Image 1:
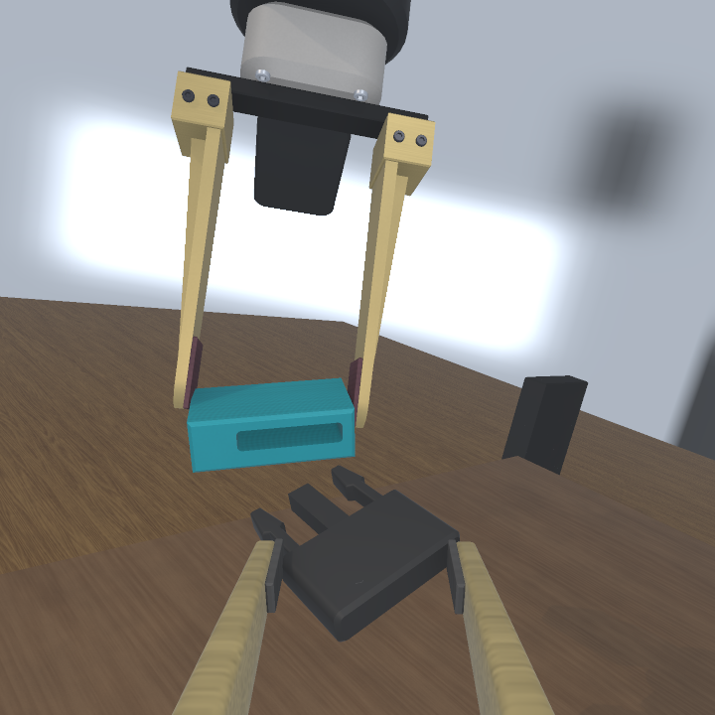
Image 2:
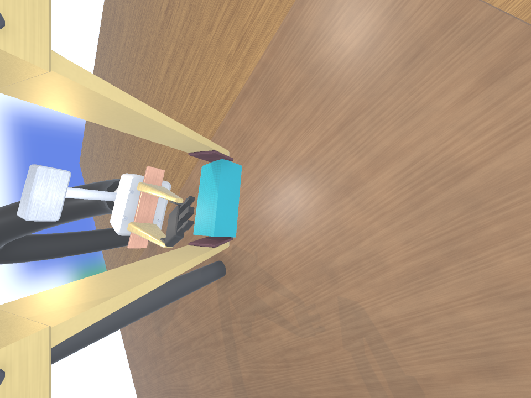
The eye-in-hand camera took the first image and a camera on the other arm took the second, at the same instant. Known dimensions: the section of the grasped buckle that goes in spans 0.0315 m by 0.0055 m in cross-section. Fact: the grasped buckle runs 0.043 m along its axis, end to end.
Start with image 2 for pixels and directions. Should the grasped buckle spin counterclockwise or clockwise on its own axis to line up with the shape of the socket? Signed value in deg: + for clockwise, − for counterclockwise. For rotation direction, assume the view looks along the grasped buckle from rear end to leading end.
9

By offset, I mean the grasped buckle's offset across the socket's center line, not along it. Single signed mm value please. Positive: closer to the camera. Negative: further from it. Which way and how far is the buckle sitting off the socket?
-3.0

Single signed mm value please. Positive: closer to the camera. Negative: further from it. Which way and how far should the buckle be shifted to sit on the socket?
3.0

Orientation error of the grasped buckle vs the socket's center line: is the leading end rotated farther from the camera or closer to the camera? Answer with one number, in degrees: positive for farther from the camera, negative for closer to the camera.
6

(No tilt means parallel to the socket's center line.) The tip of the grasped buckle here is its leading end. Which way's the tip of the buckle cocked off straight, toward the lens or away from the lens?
Away

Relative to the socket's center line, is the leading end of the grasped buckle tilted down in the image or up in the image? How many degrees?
25° up

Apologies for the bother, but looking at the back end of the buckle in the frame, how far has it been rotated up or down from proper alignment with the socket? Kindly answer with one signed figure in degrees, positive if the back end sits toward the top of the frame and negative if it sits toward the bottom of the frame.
-25°

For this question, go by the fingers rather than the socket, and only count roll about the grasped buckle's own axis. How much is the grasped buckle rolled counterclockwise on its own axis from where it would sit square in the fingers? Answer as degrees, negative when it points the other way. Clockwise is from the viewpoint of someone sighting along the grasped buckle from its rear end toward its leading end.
9

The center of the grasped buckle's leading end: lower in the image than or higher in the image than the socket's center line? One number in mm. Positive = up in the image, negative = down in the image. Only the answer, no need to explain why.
-0.5
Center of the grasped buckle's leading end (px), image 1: (298, 495)
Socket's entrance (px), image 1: (290, 436)
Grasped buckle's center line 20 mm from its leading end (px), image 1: (341, 532)
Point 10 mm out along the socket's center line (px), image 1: (293, 452)
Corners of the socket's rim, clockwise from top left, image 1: (235, 431), (342, 422), (342, 441), (237, 451)
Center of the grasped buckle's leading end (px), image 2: (191, 209)
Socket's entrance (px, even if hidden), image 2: (205, 207)
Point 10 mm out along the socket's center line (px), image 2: (198, 208)
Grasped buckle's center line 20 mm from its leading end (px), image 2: (181, 219)
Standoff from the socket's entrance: 28.8 mm
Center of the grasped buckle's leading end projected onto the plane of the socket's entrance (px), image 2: (208, 207)
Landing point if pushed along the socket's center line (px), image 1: (290, 445)
